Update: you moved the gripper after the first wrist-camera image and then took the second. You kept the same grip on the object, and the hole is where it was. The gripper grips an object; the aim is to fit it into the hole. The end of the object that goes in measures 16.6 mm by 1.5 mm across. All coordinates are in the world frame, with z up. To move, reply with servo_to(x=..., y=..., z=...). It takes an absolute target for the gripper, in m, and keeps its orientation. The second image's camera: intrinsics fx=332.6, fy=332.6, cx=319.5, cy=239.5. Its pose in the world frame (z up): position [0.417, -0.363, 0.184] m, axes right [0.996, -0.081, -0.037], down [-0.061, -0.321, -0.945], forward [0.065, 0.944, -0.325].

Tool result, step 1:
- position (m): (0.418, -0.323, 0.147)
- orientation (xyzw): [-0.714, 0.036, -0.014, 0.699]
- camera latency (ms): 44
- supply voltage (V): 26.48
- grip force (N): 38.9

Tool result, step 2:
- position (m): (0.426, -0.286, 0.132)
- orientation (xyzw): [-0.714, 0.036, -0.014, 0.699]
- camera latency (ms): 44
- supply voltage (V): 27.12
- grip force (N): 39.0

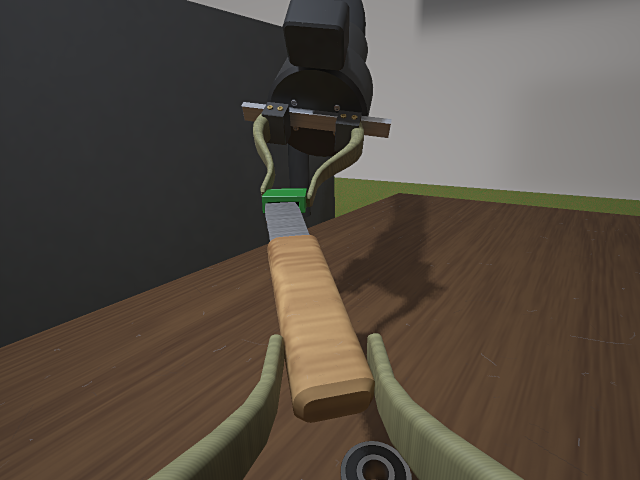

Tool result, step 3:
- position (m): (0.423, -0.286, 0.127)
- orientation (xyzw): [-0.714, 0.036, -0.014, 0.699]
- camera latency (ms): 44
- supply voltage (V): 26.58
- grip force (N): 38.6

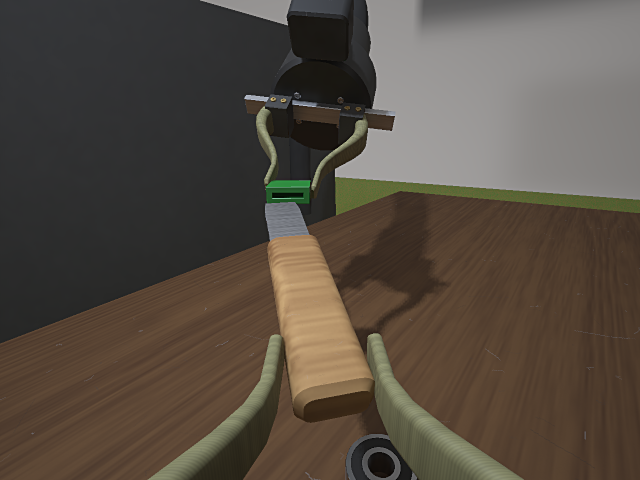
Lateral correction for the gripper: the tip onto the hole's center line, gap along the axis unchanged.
servo_to(x=0.424, y=-0.286, z=0.126)
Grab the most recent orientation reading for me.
[-0.714, 0.036, -0.014, 0.699]
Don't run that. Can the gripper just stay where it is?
servo_to(x=0.423, y=-0.286, z=0.127)
